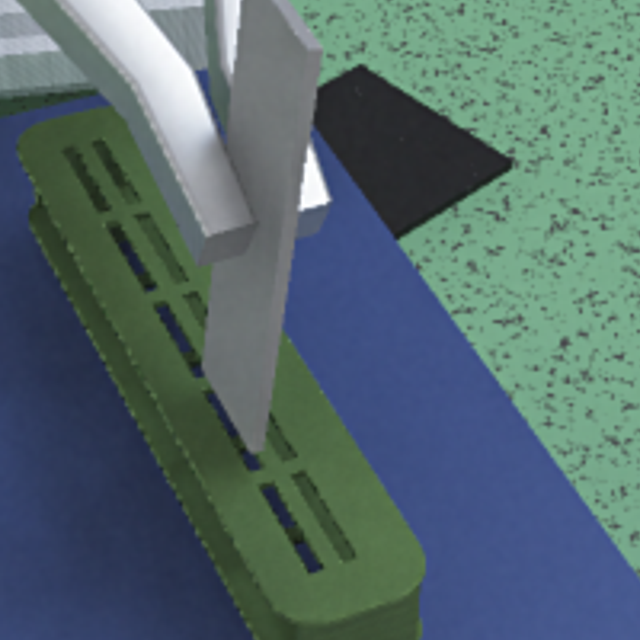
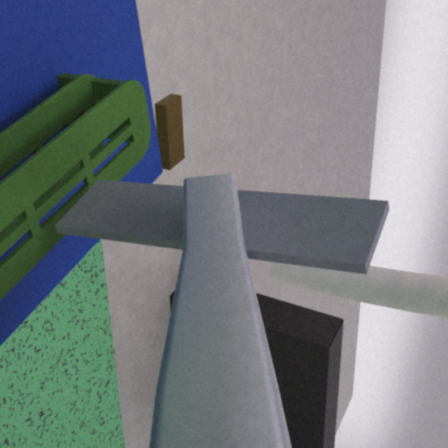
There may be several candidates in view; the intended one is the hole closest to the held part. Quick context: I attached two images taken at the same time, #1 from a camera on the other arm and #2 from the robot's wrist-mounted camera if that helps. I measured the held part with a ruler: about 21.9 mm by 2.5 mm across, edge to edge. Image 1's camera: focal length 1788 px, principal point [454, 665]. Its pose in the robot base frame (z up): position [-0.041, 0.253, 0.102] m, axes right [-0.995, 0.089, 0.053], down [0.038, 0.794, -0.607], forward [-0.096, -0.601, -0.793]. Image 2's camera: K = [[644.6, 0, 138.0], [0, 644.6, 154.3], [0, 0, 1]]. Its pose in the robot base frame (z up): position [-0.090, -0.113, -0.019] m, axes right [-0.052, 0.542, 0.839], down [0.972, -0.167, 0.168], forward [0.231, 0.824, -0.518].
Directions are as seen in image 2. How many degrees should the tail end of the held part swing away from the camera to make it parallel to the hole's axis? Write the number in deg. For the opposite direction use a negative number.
3.1

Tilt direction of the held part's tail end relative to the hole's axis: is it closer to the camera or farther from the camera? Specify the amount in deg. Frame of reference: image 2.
3.1° closer

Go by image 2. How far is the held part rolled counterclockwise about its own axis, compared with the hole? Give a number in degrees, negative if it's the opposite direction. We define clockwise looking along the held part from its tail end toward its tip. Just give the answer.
0.7

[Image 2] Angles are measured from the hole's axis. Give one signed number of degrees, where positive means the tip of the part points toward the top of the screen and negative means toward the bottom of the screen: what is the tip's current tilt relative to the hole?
-7.1

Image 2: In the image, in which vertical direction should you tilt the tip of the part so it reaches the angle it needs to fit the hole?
Up

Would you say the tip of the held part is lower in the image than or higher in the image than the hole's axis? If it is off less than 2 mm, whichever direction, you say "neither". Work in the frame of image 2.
neither
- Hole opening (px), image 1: [232, 428]
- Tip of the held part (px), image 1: [232, 409]
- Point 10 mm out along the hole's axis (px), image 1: [230, 387]
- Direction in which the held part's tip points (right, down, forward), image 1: [-0.19, 0.61, 0.77]
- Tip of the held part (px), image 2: [78, 205]
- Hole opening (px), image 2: [64, 202]
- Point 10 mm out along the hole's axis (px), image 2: [93, 209]
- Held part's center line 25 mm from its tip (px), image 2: [154, 213]
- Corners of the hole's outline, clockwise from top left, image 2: [38, 221], [86, 177], [88, 184], [41, 229]
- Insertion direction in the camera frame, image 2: [-0.84, -0.17, 0.52]
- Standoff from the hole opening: 5 mm
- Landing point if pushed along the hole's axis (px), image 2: [65, 202]
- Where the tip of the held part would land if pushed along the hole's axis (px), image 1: [233, 428]
